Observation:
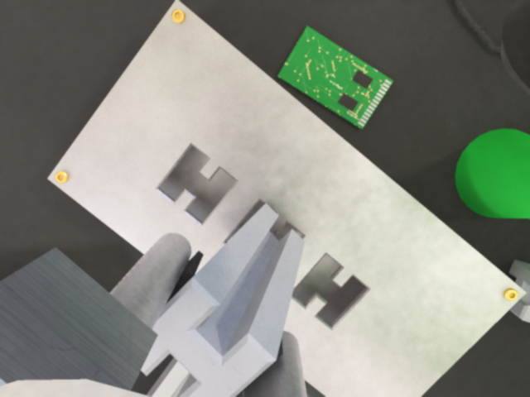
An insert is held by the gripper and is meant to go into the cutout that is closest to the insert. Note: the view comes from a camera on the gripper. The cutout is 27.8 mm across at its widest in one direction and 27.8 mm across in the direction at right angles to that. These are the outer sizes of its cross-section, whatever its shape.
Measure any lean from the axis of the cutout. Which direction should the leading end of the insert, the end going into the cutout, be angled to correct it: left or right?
left

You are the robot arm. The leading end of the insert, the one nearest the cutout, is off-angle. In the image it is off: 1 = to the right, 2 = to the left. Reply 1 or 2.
1

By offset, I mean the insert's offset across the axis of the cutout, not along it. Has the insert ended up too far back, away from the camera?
No

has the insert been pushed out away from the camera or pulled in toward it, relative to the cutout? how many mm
pulled in toward the camera, 1 mm

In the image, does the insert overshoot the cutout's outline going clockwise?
Yes.

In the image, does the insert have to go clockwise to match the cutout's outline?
No.

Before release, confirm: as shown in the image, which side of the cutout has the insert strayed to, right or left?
Right
